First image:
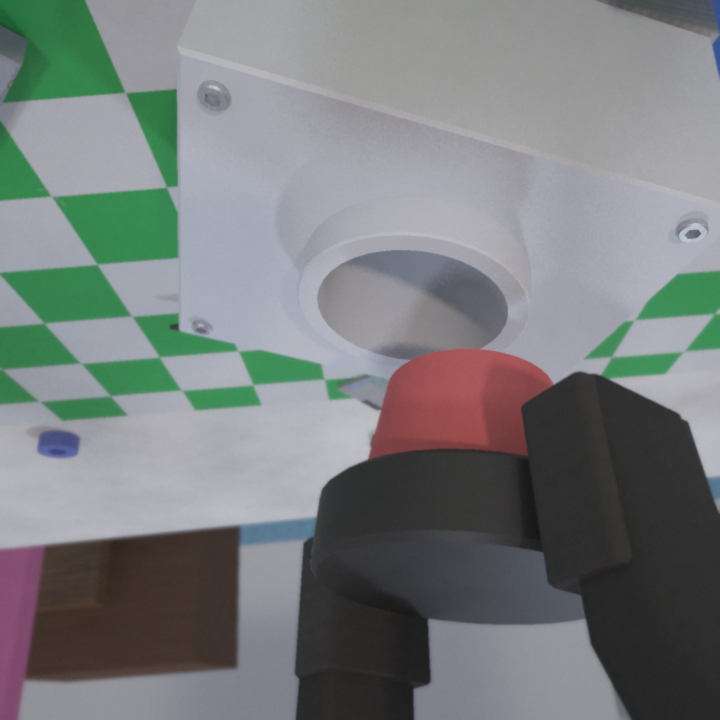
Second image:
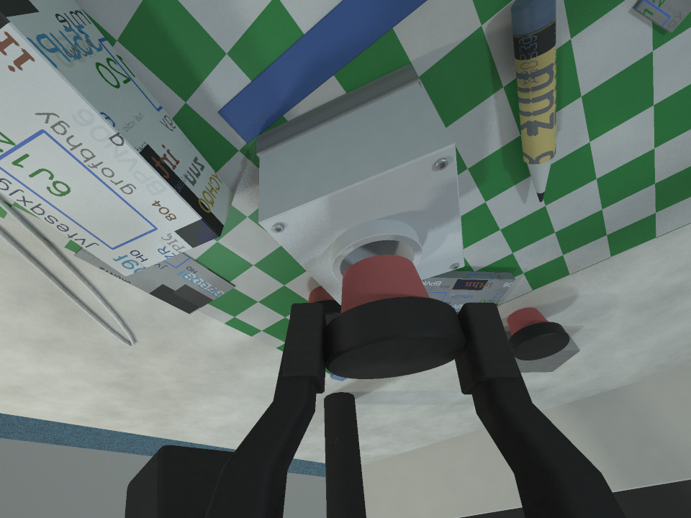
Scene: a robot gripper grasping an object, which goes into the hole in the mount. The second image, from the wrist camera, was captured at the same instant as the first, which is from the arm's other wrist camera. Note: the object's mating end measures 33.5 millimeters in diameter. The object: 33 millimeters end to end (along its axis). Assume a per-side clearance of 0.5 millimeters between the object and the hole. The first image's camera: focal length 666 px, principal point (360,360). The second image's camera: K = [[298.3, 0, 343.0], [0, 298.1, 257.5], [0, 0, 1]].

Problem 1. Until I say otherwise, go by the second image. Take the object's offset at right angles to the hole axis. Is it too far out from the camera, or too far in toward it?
Too far in toward the camera, 12 mm.
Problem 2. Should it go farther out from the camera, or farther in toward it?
Farther out from the camera, 12 mm.
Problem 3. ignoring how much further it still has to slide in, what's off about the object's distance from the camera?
it's too close
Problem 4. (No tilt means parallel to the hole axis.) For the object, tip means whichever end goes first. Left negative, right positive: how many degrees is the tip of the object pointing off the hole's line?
2.7°
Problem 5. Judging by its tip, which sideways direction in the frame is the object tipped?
Right
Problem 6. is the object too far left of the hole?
yes
